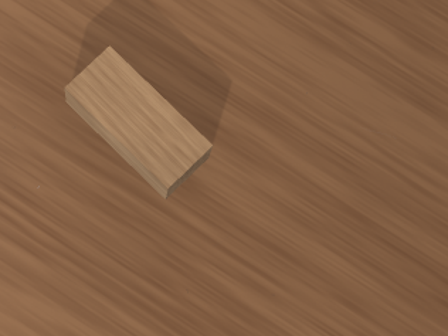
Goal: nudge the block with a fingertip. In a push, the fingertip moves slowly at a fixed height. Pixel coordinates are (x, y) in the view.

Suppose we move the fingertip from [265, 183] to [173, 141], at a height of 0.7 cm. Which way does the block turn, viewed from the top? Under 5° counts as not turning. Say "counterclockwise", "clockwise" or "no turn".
no turn

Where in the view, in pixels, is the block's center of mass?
[137, 123]

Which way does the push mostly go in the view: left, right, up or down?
left
